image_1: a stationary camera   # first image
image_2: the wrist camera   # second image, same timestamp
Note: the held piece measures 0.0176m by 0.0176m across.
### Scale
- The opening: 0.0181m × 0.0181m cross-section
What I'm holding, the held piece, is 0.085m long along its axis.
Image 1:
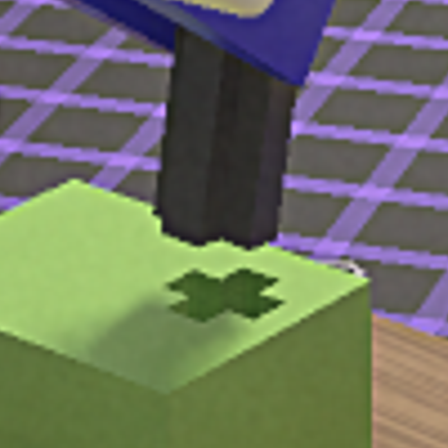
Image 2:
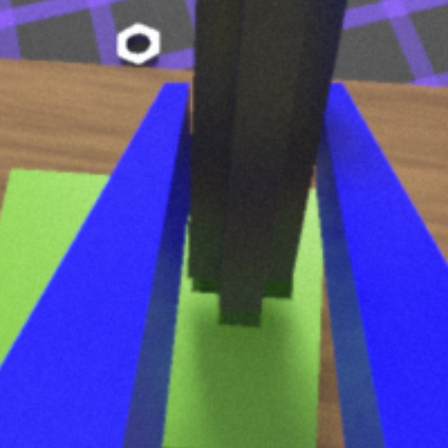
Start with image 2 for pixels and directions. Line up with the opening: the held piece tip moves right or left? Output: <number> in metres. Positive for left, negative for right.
0.000

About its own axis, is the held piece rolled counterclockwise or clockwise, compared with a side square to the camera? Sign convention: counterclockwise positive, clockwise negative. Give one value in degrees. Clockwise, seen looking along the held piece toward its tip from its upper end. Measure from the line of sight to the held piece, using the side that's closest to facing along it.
5.5

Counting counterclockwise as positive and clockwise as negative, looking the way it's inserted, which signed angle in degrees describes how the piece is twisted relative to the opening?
4.2°

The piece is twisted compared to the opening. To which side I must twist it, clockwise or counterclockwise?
Clockwise

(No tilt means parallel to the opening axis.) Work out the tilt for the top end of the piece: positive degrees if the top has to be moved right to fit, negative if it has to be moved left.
-4.0°

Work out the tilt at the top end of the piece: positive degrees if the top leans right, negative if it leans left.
+4.0°

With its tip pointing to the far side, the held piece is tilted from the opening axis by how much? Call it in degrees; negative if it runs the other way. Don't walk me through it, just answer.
-8.9

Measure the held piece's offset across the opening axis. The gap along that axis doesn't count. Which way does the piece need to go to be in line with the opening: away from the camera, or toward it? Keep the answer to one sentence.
It needs to go away from the camera.

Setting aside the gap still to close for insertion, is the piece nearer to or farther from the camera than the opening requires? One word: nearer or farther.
nearer
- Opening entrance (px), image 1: (223, 294)
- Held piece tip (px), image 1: (214, 228)
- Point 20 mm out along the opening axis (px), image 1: (220, 172)
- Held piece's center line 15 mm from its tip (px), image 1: (226, 132)
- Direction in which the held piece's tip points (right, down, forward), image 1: [-0.11, 0.96, 0.27]
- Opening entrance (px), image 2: (243, 275)
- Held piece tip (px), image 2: (239, 260)
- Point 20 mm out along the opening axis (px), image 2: (242, 234)
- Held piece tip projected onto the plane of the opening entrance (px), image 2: (240, 282)
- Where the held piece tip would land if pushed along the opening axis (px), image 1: (216, 297)

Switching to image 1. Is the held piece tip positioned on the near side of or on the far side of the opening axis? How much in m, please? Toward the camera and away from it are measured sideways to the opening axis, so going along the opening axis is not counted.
Near side, 0.001 m
